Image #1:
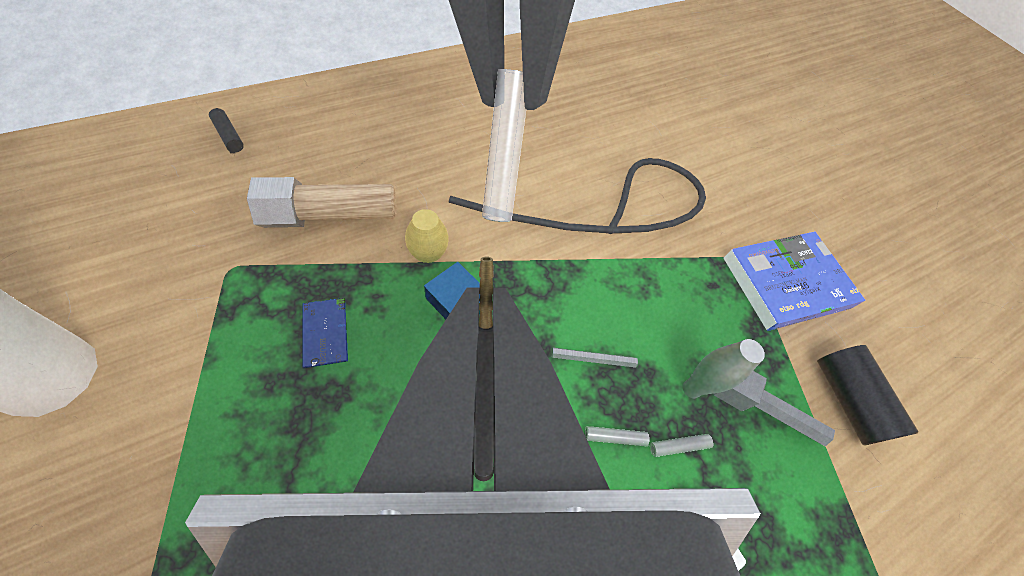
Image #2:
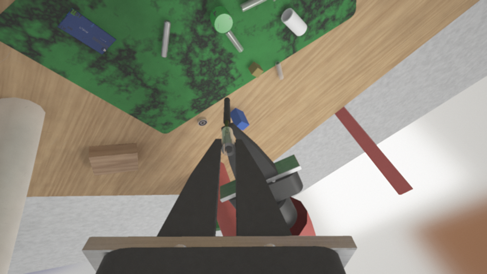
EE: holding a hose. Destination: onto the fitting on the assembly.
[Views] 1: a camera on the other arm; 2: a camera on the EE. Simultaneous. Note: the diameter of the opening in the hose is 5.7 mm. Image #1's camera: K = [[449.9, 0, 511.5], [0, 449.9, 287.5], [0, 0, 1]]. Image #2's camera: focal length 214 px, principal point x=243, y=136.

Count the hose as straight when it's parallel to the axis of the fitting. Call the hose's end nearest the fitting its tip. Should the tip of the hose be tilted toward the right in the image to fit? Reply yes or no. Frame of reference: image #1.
yes
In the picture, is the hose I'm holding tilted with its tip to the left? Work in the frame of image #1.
Yes
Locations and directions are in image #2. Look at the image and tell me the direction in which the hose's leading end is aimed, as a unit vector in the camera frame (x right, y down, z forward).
[-0.10, -0.29, 0.95]
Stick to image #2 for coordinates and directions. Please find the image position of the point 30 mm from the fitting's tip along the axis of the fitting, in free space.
x=226, y=147
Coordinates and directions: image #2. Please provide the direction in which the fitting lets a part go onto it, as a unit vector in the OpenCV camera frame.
[-0.07, -0.45, 0.89]
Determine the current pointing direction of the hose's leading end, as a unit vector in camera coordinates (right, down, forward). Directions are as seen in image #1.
[-0.13, 0.93, 0.34]
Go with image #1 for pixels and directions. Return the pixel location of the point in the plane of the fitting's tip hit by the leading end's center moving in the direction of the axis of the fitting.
x=495, y=252
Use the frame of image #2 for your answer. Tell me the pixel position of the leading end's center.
x=227, y=132
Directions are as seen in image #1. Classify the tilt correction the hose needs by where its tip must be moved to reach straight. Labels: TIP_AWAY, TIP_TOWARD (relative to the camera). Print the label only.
TIP_AWAY
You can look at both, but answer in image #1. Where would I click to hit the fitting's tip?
x=486, y=259
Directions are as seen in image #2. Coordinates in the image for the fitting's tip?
x=226, y=132
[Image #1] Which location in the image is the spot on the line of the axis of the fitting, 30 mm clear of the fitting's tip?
x=487, y=169
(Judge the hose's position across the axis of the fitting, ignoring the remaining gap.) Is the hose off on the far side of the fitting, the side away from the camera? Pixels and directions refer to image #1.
Yes
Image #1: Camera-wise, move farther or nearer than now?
Nearer
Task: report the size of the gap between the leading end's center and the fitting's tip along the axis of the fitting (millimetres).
12.4
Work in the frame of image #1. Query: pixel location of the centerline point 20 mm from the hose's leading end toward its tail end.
x=504, y=157
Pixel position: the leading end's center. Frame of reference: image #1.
x=496, y=218
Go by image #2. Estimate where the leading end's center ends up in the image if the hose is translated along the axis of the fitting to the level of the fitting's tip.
x=227, y=126
